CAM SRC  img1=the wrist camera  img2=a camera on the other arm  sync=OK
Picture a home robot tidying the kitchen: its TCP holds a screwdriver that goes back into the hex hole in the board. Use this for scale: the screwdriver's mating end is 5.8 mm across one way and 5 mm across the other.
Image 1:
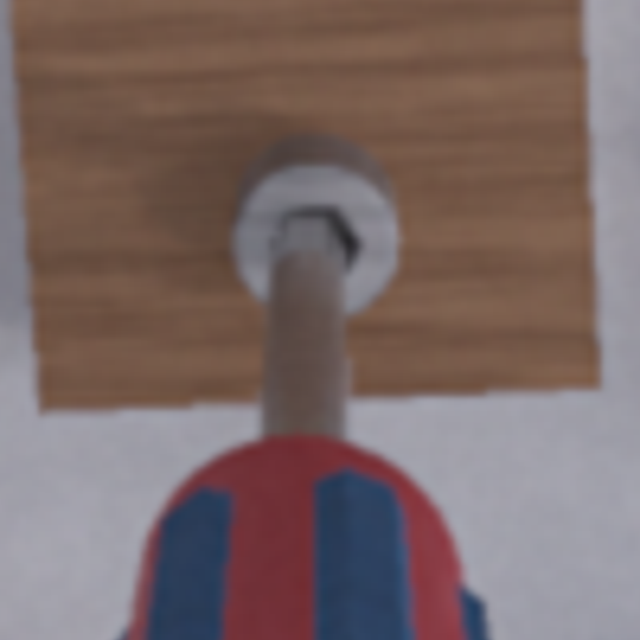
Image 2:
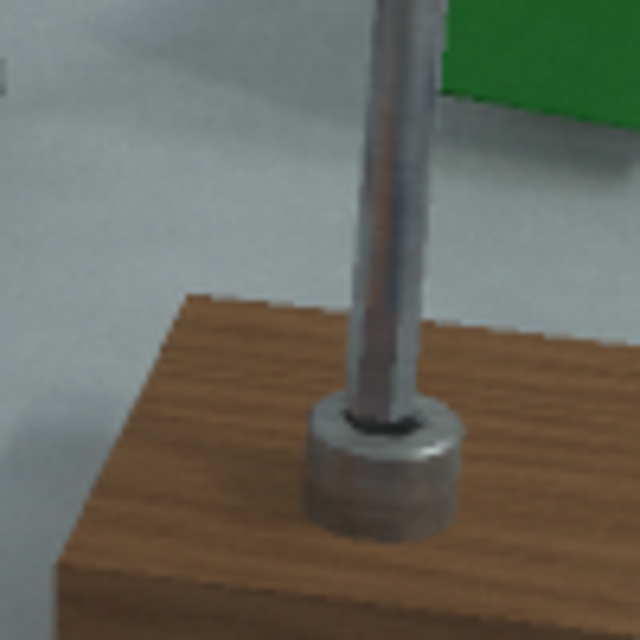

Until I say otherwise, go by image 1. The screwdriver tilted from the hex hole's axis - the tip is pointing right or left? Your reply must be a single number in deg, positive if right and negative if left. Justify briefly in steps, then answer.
Tip at [306, 248]
50 mm back along its center line: [302, 481]
If it were straight, that would be at [310, 549]
The difference has a component of 6.9 px left
At about 16.39 px/mm, that's 6.9 / 16.39 = 0.4 mm
Its back end leans asin(0.4 / 50) = 0° that way
Answer: 0
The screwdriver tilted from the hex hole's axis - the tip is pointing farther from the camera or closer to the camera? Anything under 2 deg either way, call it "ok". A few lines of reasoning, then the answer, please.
Tip at [306, 248]
50 mm back along its center line: [302, 481]
If it were straight, that would be at [310, 549]
The difference has a component of 66.4 px closer to the camera
At about 15.56 px/mm, that's 66.4 / 15.56 = 4.3 mm
Its back end leans asin(4.3 / 50) = 5° that way, so its tip points farther from the camera
Answer: Farther
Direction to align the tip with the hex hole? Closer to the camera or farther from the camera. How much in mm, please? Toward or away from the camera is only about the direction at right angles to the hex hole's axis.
0.0 mm
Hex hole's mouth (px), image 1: [315, 246]
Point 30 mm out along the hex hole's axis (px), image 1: [319, 408]
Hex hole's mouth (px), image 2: [385, 418]
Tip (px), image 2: [377, 414]
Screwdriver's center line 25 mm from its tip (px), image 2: [401, 120]
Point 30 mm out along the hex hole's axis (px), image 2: [412, 74]
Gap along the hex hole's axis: 0.3 mm
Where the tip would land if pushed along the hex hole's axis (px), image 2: [377, 417]
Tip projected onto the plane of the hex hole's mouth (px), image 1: [306, 246]
